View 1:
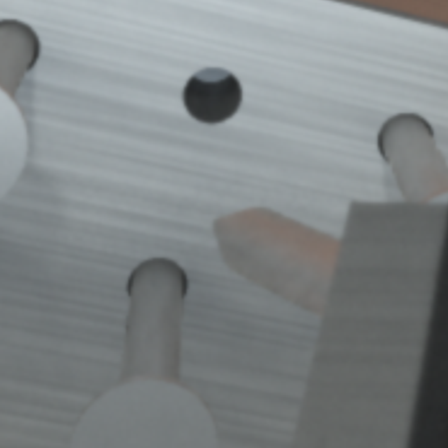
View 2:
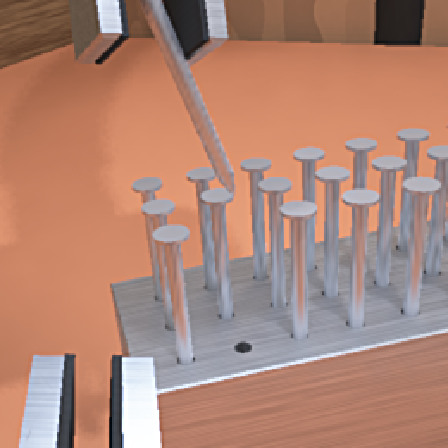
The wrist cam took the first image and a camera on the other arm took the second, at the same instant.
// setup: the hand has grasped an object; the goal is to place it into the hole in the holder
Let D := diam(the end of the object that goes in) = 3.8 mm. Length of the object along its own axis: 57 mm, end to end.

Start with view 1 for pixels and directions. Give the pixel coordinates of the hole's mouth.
(212,95)
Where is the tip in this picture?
(216,223)
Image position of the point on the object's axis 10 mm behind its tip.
(284,255)
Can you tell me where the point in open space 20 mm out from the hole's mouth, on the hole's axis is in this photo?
(214,146)
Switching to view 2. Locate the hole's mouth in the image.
(243,347)
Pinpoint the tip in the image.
(234,195)
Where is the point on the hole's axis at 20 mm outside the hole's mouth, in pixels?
(239,282)
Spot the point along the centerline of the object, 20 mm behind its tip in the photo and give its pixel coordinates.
(203,124)
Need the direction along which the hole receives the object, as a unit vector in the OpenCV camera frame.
[0.13, 0.87, 0.47]
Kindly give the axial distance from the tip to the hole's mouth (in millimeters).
43.7
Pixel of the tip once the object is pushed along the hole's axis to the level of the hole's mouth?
(243,348)
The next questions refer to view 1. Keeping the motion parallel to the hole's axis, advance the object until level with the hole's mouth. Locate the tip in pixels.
(212,92)
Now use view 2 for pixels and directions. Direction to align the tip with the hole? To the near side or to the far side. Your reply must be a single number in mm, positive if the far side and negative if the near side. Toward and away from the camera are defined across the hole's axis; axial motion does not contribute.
0.2
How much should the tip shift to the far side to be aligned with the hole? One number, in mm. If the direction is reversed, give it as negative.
0.2
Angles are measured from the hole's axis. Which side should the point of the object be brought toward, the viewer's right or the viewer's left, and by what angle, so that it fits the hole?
The viewer's left, 16°
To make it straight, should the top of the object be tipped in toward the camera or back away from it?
It should be tipped 12 degrees back away from the camera.
